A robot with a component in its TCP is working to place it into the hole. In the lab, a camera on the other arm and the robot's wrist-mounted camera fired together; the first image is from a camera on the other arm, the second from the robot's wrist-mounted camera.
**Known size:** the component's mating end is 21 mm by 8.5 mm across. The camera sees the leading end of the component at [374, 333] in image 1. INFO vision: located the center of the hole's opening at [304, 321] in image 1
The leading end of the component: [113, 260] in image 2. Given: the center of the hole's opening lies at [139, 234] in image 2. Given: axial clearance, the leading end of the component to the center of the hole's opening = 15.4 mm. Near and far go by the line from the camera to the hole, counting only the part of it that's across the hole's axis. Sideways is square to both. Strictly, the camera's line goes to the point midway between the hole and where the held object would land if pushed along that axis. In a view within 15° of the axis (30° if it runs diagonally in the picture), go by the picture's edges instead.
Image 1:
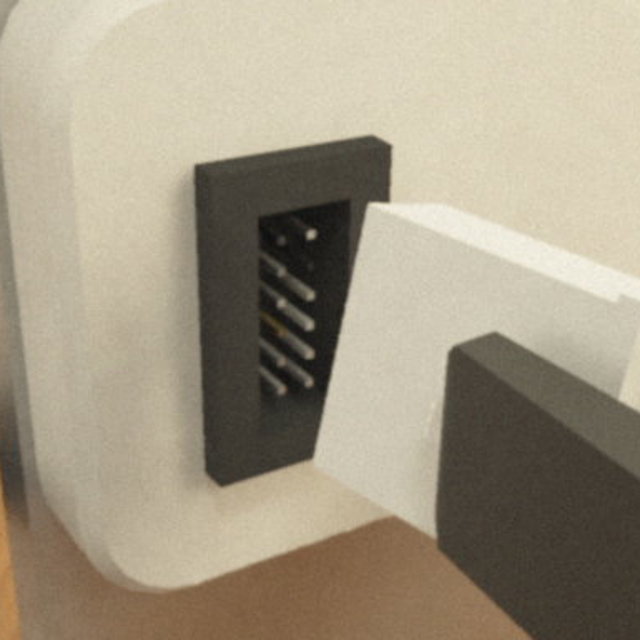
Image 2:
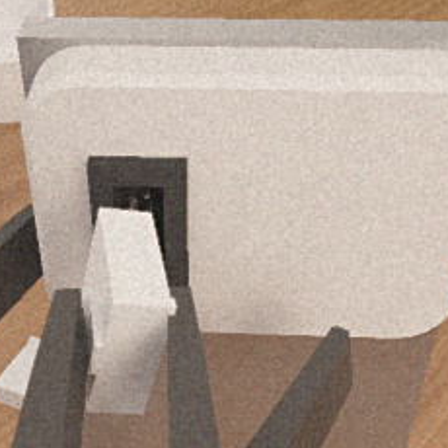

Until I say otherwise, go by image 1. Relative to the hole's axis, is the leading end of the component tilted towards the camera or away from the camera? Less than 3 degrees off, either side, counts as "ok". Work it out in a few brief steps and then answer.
If it were straight, the component would be seen about 43° from end-on
It's seen about 52° from end-on
Its tail end leans 52 - 43 = 9° away from the camera, so its leading end points towards the camera
Final answer: Towards
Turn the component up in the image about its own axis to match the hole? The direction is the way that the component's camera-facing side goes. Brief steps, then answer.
Across its leading end, its midline runs from [347, 456] to [403, 202]
Matched to the hole, that would run from [369, 448] to [380, 206]
So it's rolled about 14° up in the image
Final answer: No
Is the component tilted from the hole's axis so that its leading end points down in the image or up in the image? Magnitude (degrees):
8 degrees down
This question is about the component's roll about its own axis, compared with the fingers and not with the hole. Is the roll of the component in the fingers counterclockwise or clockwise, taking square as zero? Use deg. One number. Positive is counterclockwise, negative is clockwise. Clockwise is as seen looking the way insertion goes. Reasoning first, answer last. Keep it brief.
Across its leading end, its midline runs from [347, 456] to [403, 202]
Square in the fingers, that would run from [369, 448] to [380, 206]
So it's rolled about 14° clockwise
Final answer: -14
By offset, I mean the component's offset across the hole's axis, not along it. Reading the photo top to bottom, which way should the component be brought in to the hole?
Toward the bottom
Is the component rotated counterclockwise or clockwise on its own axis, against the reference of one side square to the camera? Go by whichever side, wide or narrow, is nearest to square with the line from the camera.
Counterclockwise
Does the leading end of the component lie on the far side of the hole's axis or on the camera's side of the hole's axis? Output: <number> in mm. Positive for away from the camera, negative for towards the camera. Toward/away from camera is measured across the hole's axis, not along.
-6.3
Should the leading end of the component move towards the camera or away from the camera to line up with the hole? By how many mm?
6.3 mm away
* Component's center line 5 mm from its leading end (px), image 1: [421, 356]
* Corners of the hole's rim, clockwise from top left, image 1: [257, 216], [351, 198], [345, 412], [260, 437]
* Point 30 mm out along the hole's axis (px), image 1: [512, 480]
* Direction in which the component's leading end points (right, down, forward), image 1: [-0.73, -0.37, 0.58]
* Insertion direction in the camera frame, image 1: [-0.56, -0.43, 0.71]
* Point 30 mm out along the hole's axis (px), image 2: [122, 348]
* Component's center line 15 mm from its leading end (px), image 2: [122, 320]
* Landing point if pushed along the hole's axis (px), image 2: [123, 207]
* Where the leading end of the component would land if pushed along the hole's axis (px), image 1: [277, 263]
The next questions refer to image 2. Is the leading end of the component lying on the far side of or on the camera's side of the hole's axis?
Camera's side
